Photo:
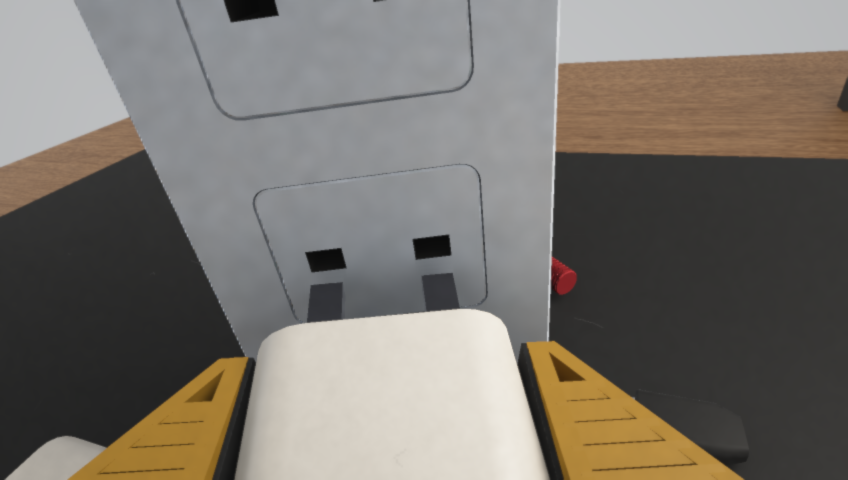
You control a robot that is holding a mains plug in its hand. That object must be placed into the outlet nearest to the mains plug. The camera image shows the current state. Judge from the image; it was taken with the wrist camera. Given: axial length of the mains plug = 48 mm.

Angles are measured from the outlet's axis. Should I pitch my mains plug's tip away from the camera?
Yes.

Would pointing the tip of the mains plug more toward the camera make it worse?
Yes

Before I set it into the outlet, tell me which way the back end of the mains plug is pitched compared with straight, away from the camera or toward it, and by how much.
Away from the camera by 10°

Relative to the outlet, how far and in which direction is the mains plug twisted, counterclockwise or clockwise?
It's twisted 6° clockwise.

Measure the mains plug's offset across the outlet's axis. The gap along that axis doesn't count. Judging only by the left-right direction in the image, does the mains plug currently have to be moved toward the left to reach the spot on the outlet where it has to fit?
Yes

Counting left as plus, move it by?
1.3 mm

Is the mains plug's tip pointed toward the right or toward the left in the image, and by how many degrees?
Toward the left, 5°

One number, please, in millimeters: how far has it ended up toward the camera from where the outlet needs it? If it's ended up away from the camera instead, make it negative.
-4.5 mm

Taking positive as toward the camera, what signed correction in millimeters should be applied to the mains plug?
+4.5 mm
